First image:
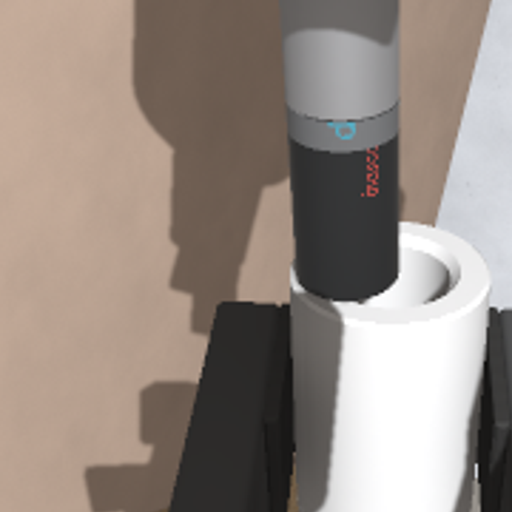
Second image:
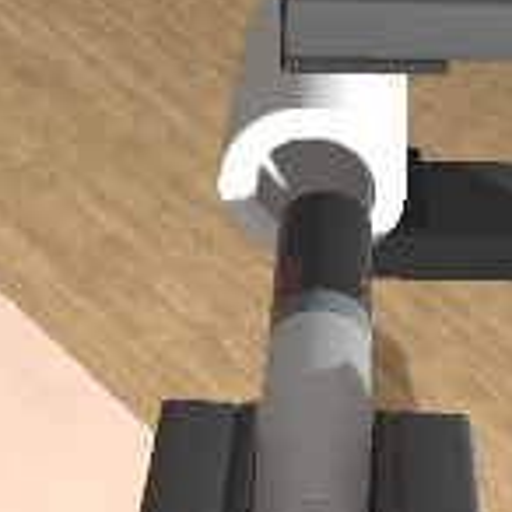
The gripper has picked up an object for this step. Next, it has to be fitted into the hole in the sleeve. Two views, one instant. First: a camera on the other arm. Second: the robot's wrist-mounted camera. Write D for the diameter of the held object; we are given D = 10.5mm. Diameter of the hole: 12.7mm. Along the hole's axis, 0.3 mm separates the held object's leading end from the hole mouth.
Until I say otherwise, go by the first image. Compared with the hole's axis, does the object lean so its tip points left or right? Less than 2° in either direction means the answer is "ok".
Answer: ok

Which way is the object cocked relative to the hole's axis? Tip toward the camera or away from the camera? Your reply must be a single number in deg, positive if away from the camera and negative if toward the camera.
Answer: 1.4

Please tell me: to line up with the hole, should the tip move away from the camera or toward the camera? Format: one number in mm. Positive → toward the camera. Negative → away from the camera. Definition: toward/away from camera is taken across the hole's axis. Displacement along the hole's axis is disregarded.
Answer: -1.8

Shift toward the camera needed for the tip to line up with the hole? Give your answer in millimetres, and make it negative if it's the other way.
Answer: -1.8
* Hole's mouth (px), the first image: (390, 268)
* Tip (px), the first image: (347, 274)
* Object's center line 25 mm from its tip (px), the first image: (340, 41)
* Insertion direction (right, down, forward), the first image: [-0.03, 0.85, 0.52]
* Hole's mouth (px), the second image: (310, 191)
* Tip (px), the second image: (325, 225)
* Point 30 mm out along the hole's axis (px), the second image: (289, 380)
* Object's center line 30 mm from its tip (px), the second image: (315, 422)
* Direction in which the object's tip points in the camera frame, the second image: [0.05, -0.69, 0.72]
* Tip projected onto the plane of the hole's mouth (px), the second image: (325, 223)
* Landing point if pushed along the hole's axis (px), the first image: (347, 277)

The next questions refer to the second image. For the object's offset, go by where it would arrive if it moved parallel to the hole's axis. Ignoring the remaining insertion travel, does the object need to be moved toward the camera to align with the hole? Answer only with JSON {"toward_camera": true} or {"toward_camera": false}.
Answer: {"toward_camera": true}

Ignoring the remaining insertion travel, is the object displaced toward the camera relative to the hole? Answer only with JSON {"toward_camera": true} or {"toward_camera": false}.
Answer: {"toward_camera": false}
